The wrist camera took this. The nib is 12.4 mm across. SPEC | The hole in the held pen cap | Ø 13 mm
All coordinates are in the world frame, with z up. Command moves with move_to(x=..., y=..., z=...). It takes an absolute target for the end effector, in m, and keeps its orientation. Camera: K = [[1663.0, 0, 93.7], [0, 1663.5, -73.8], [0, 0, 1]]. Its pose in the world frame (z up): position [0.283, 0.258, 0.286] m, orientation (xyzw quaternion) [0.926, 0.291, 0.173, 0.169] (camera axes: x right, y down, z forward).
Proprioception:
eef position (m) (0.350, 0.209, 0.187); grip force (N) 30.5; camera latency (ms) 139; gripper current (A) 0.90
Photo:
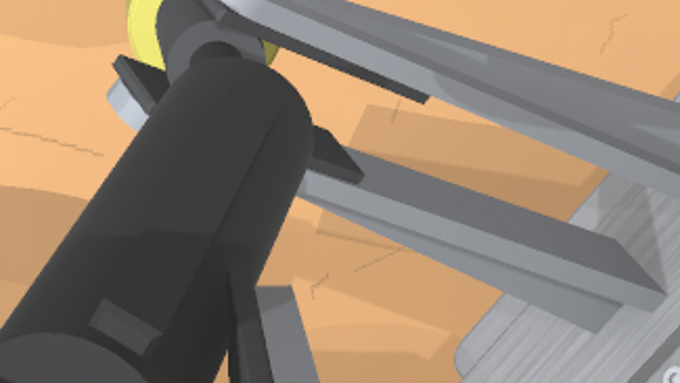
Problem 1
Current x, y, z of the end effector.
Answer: (0.350, 0.209, 0.187)
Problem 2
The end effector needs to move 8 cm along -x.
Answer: move_to(x=0.270, y=0.209, z=0.187)
